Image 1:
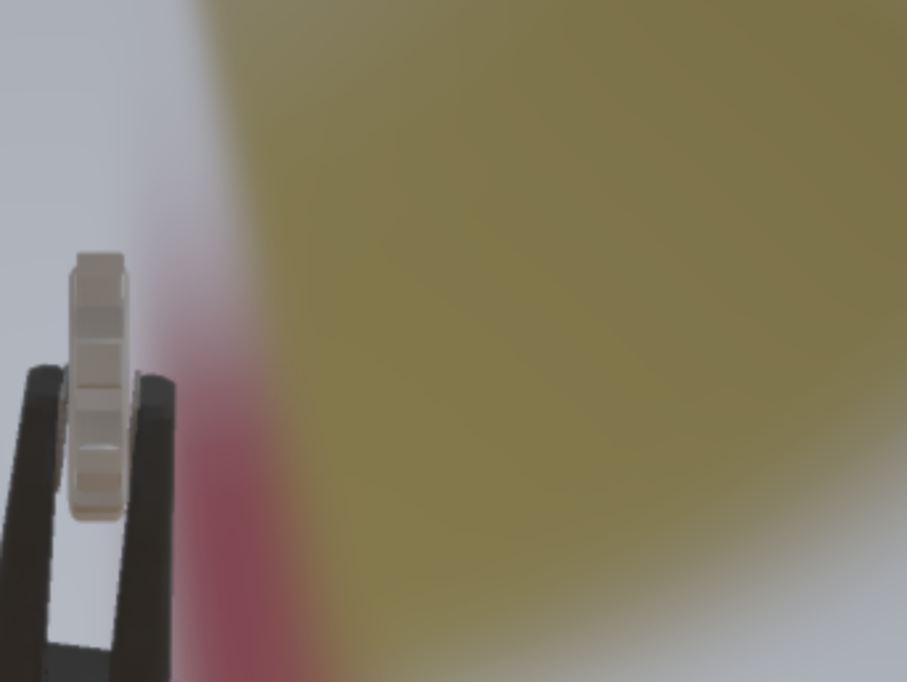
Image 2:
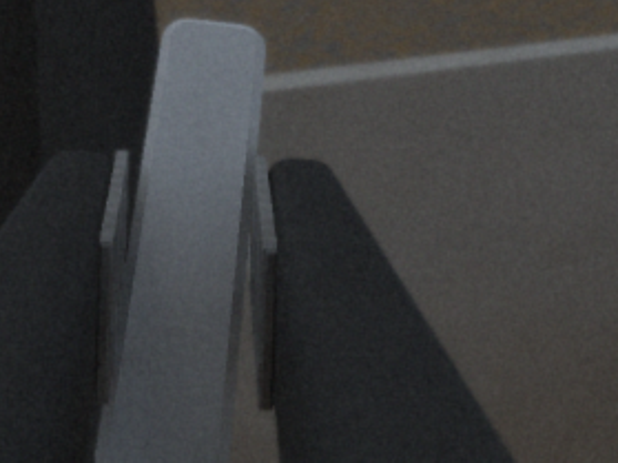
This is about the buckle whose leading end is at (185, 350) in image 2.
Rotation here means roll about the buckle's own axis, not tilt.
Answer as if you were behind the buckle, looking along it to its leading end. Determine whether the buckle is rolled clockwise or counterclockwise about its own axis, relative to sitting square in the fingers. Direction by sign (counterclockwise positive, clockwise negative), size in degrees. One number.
-6

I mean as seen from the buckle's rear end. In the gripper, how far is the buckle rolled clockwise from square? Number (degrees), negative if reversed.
6

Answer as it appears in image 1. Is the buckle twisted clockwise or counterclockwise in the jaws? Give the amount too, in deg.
6° counterclockwise

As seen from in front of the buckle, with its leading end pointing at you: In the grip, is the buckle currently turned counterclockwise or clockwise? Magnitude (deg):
6° counterclockwise
